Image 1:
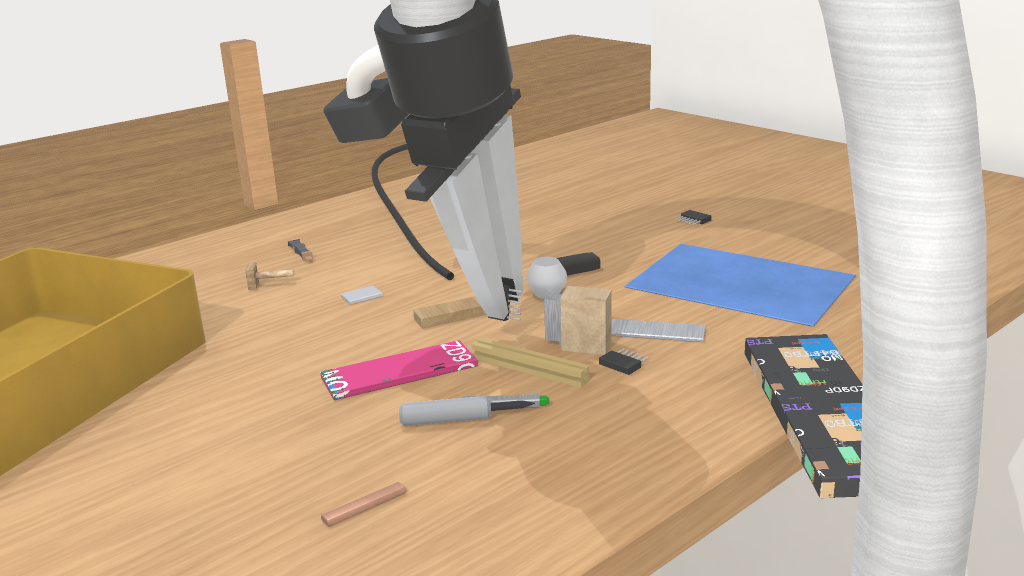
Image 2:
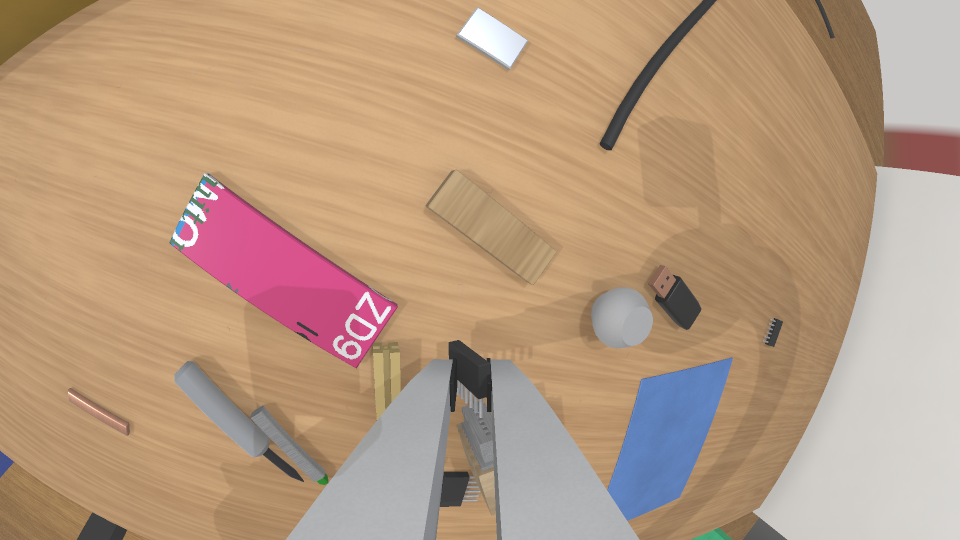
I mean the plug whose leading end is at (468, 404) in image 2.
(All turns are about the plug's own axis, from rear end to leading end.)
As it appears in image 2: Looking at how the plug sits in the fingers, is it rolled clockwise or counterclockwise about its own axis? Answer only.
counterclockwise
